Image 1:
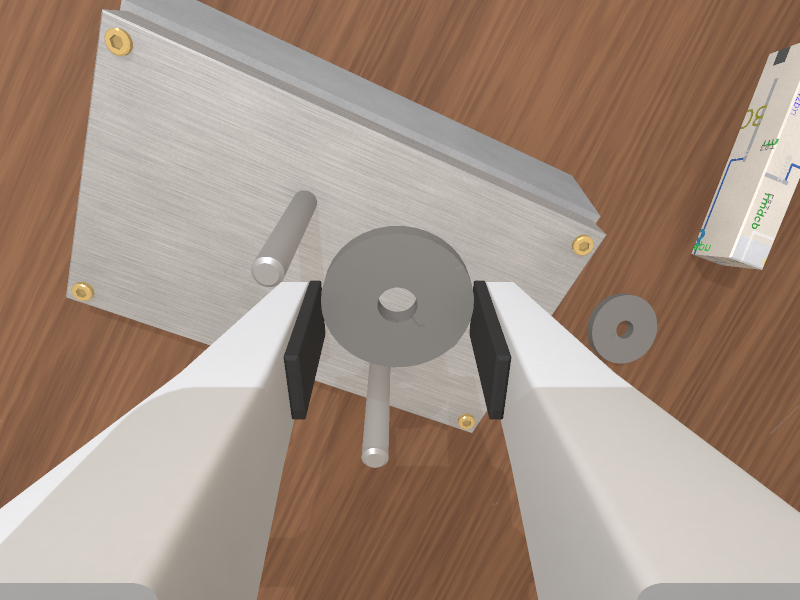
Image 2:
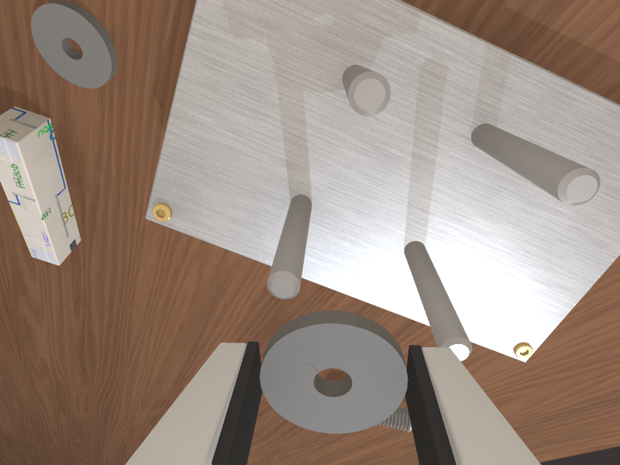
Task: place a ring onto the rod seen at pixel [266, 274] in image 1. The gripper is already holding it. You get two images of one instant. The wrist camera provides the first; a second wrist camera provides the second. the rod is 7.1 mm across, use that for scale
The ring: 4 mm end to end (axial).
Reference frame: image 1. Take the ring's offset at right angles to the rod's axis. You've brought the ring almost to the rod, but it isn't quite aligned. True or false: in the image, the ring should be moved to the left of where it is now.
True
